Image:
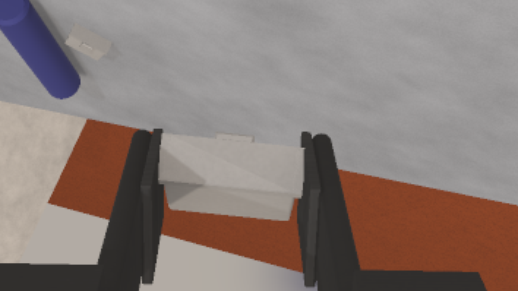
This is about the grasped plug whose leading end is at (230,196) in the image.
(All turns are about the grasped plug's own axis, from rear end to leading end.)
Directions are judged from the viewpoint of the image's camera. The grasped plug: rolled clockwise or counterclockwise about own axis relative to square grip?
clockwise
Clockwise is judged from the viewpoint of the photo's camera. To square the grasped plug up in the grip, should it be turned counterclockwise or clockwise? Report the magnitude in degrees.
counterclockwise, 5°
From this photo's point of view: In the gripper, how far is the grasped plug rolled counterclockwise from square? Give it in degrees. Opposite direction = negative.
-5
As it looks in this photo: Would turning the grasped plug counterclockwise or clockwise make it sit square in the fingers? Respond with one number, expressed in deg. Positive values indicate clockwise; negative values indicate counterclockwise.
-5
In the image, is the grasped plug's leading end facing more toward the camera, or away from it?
away
